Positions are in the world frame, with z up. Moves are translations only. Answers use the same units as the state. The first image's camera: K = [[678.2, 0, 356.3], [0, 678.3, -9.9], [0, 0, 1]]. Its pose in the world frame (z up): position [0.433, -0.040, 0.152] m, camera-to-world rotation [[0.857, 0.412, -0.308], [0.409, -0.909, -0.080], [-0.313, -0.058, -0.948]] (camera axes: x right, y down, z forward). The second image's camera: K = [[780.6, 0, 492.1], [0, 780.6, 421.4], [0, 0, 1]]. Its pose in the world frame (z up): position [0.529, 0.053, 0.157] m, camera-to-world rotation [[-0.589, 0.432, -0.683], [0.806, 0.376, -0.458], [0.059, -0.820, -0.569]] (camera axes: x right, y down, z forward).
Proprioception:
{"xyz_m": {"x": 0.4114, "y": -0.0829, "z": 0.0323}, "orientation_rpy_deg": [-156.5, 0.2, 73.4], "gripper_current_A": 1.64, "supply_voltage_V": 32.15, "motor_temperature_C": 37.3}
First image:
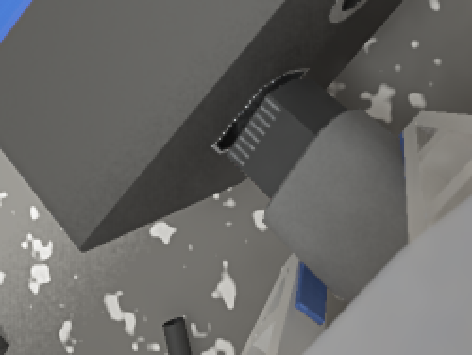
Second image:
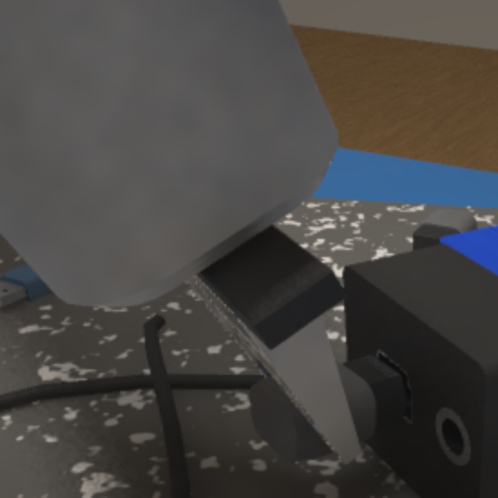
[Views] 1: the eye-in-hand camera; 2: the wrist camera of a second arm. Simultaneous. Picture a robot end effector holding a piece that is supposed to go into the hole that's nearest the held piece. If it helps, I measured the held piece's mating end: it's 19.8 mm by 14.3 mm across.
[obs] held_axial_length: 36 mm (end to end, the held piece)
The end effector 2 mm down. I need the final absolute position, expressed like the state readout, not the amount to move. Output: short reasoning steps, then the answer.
Now at {"x": 0.4114, "y": -0.0829, "z": 0.0323}
Move by {"x": 0.0000, "y": 0.0000, "z": -0.0020}
x: 0.4114 + 0.0000 = 0.4114
y: -0.0829 + 0.0000 = -0.0829
z: 0.0323 - 0.0020 = 0.0303
So: {"x": 0.4114, "y": -0.0829, "z": 0.0303}
